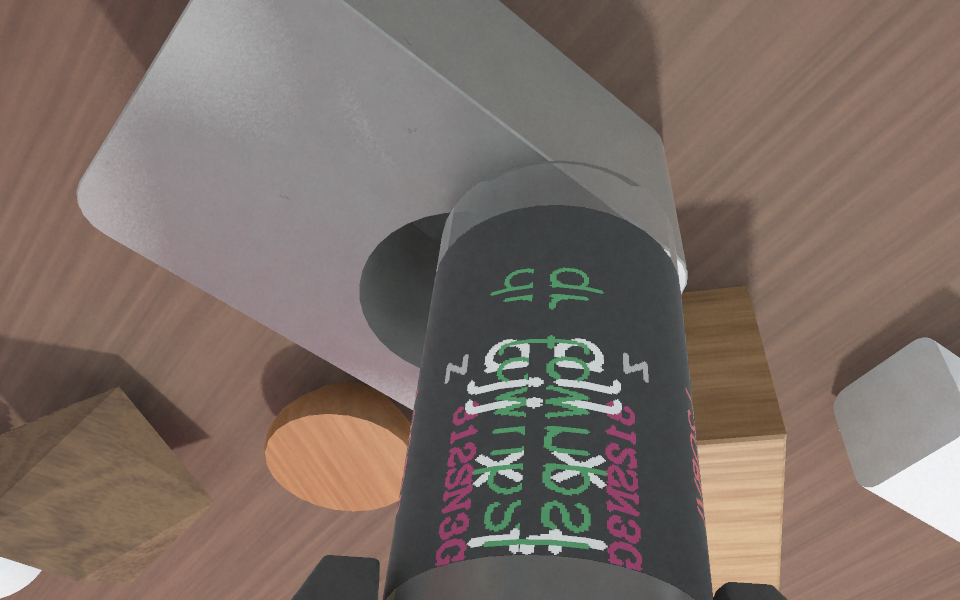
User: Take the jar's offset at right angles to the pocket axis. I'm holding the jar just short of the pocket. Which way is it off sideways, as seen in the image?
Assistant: Right.

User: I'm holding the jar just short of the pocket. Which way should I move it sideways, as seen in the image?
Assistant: Left.

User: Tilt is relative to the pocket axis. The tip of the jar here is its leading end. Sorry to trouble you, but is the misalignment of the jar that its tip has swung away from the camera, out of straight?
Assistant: No

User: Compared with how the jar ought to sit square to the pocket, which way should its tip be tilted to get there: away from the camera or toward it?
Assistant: Away from the camera

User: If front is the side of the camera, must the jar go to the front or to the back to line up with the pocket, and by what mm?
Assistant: To the back, 14 mm.
